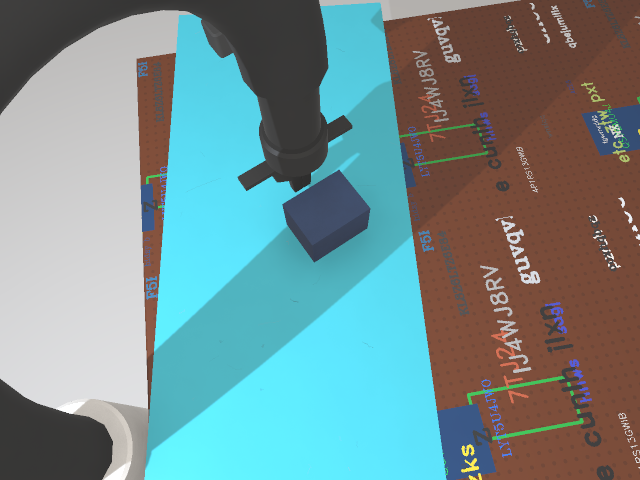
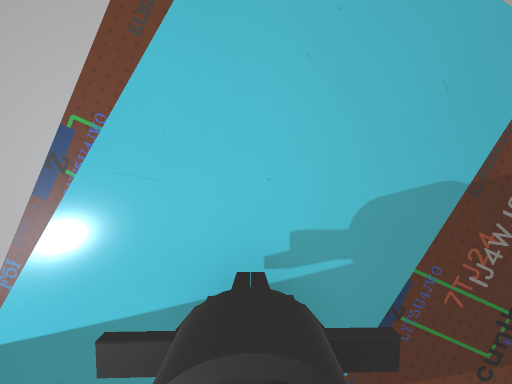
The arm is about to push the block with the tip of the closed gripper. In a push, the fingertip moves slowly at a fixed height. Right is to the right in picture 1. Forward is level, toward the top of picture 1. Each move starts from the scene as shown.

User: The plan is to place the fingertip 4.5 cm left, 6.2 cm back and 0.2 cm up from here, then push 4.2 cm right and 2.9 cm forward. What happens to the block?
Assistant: It slides, and turns clockwise by about 20° (seen from above).

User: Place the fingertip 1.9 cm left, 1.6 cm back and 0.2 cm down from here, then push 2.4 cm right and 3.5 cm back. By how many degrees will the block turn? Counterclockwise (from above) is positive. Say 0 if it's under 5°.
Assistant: 26

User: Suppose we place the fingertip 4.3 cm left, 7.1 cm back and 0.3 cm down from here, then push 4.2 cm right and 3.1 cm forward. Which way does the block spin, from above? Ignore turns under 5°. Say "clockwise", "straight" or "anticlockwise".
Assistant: clockwise

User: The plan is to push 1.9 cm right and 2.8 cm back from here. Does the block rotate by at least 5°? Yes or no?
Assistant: No

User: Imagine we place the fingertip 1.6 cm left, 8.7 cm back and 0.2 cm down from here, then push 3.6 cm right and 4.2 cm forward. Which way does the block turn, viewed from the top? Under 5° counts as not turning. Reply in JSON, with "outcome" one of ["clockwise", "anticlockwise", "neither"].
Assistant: {"outcome": "neither"}

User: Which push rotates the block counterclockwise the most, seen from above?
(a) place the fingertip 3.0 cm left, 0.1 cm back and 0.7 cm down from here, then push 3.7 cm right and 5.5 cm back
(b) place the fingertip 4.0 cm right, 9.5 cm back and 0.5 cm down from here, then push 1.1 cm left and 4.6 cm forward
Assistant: (a)

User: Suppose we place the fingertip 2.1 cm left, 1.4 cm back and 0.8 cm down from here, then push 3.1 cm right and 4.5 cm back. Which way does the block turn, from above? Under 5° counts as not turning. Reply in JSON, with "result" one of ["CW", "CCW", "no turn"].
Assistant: {"result": "CCW"}

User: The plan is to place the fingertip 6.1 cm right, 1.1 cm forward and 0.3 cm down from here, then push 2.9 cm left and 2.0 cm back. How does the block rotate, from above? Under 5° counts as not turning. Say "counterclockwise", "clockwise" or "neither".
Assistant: counterclockwise

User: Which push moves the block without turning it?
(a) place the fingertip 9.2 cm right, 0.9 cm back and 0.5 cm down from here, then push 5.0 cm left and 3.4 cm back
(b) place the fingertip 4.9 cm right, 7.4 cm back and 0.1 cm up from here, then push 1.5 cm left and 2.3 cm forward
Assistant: (b)

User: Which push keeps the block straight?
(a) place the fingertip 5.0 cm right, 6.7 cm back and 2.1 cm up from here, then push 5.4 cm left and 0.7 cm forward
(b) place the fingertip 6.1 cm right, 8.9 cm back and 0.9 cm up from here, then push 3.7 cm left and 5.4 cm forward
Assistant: (b)

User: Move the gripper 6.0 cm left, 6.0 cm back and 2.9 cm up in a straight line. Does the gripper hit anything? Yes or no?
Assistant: No
